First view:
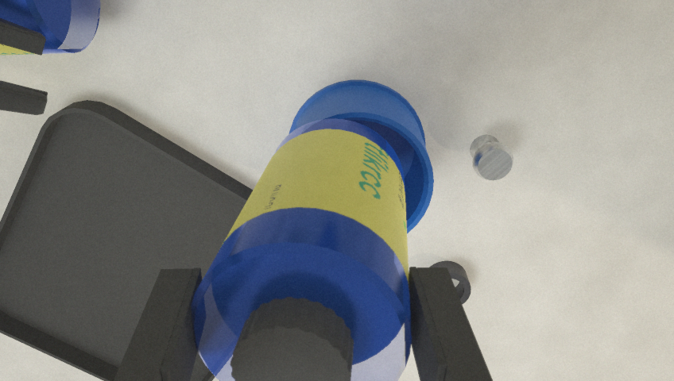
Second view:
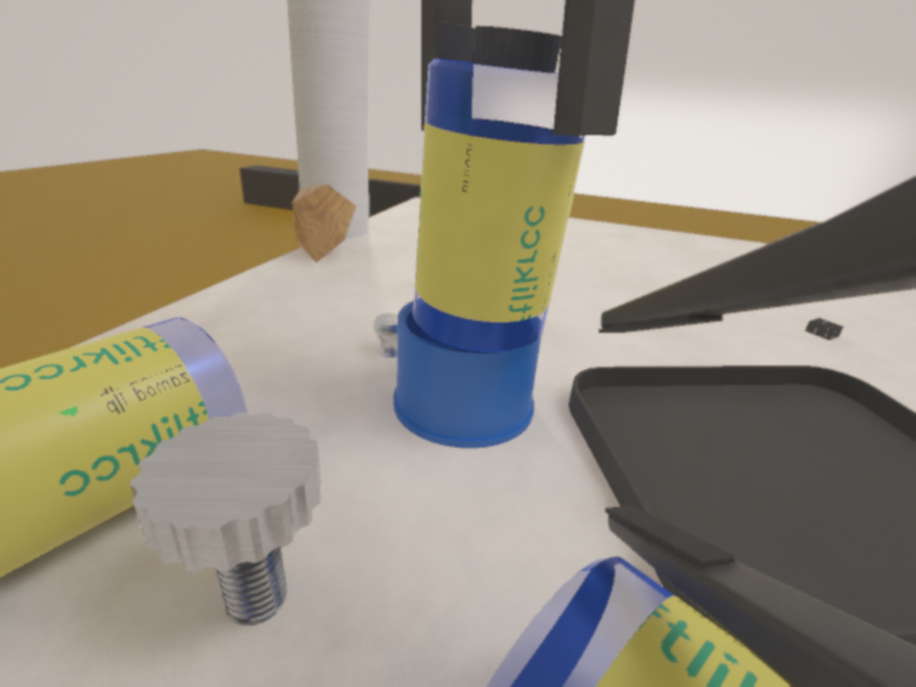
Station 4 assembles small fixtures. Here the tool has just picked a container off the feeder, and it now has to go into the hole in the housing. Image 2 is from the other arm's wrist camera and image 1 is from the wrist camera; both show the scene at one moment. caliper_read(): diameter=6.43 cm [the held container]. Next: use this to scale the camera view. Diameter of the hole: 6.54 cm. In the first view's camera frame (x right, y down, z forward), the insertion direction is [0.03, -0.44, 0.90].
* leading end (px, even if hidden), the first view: [336, 182]
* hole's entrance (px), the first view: [356, 186]
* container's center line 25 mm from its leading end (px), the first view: [330, 206]
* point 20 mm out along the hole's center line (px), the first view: [356, 205]
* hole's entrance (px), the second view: [470, 318]
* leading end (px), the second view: [478, 319]
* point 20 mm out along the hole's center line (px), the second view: [473, 281]
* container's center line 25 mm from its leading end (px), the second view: [485, 272]
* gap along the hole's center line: 4.0 mm
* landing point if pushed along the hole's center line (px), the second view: [477, 327]
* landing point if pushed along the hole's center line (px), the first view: [336, 178]
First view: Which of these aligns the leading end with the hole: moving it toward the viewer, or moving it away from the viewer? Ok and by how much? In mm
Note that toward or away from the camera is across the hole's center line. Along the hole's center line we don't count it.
3.5 mm away
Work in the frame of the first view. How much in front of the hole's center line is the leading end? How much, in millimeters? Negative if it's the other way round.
3.5
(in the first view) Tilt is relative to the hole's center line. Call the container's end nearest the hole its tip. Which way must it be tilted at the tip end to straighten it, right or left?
left
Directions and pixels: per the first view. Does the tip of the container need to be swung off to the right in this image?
No.
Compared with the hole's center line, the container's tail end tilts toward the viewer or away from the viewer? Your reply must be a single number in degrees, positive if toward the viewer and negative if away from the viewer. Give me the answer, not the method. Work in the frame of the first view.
0
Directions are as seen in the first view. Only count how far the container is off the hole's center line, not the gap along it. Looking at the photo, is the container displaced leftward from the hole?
Yes
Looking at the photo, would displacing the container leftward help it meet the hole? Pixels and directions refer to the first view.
No
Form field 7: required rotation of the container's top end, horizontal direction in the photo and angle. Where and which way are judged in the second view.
Left, 3°
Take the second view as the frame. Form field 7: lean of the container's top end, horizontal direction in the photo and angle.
Right, 3°
